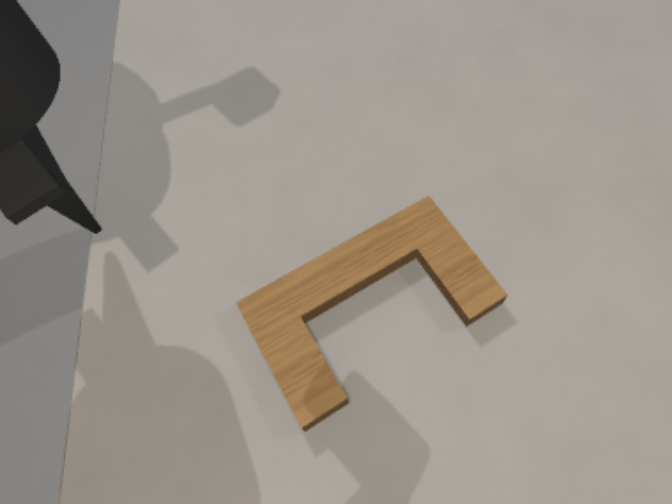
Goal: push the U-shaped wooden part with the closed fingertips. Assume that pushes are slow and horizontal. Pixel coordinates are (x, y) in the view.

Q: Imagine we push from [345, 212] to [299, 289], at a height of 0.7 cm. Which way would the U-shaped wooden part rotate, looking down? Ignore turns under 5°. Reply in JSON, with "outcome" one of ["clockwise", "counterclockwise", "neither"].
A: {"outcome": "counterclockwise"}
